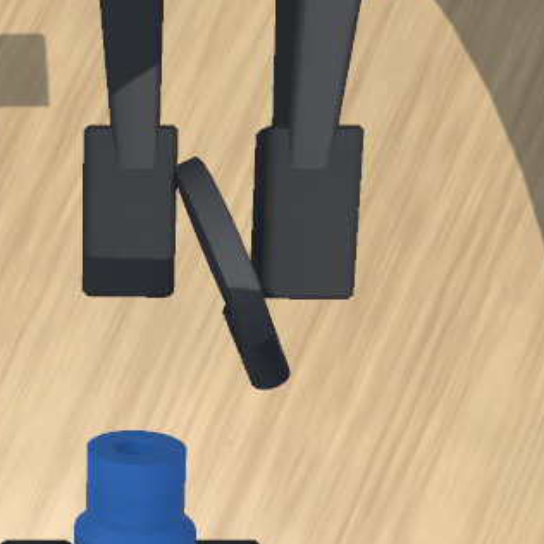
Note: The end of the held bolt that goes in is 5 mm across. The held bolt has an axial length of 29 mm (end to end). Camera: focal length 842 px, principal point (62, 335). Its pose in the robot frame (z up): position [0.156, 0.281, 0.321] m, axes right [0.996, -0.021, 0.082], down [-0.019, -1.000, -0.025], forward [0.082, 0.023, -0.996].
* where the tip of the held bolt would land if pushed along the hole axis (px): (266, 446)
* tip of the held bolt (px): (270, 377)
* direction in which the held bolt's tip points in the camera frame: [0.41, 0.80, 0.45]
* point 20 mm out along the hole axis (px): (139, 284)
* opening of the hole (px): (136, 446)
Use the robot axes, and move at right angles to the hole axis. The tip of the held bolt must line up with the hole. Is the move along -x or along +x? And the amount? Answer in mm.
15.9 mm -x
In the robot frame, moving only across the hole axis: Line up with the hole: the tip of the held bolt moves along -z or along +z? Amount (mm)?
1.2 mm -z
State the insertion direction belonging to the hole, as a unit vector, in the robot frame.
[0.00, -0.97, -0.25]
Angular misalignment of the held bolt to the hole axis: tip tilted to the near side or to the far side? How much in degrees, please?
20 degrees to the far side
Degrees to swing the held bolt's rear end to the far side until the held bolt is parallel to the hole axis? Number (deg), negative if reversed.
20
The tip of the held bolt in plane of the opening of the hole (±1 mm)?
no
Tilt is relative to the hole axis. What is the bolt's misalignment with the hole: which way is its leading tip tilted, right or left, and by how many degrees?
Right, 21 degrees
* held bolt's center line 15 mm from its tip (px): (230, 273)
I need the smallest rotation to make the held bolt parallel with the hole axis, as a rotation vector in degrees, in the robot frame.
[-13, 6, -25]
